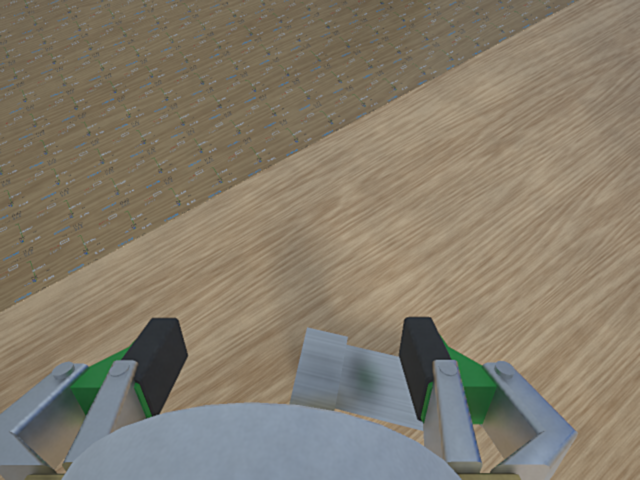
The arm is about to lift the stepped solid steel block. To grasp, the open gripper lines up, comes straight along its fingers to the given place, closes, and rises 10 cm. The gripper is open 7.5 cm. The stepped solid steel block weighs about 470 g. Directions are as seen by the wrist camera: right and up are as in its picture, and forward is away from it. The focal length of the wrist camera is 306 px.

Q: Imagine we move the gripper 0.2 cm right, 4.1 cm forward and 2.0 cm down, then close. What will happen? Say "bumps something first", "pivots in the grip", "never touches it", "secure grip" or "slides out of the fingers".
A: secure grip

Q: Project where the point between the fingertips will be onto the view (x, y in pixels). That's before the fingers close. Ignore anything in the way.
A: [304, 351]
